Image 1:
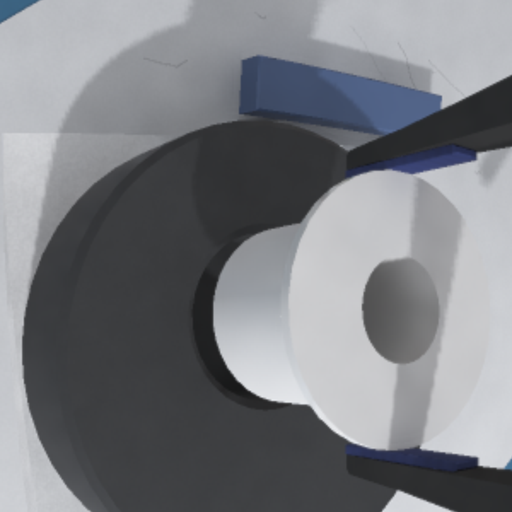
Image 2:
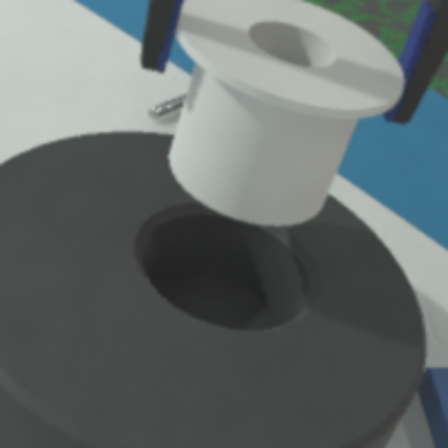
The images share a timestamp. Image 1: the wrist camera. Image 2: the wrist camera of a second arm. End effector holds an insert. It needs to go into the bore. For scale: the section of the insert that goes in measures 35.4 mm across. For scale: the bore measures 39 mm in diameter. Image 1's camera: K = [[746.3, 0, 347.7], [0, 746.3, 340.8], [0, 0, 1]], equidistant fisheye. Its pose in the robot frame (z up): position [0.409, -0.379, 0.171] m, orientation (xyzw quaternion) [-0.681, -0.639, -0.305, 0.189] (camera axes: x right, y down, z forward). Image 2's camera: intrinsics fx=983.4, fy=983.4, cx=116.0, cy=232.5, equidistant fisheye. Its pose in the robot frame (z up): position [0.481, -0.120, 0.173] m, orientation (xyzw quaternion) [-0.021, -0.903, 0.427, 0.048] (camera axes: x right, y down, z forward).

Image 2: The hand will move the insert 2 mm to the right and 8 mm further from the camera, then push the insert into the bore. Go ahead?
Not yet. That move goes the wrong way. Move the insert 2 mm to the right and 8 mm nearer to the camera. Then slide it straight in.
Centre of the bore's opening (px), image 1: [270, 316]
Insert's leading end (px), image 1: [288, 314]
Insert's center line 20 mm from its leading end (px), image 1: [353, 311]
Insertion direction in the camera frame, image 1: [-0.65, -0.02, 0.76]
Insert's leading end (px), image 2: [248, 173]
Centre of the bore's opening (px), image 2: [229, 262]
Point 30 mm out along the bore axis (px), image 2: [265, 152]
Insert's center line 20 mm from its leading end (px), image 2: [274, 96]
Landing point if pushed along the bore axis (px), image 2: [227, 238]
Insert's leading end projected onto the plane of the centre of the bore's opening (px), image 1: [239, 315]
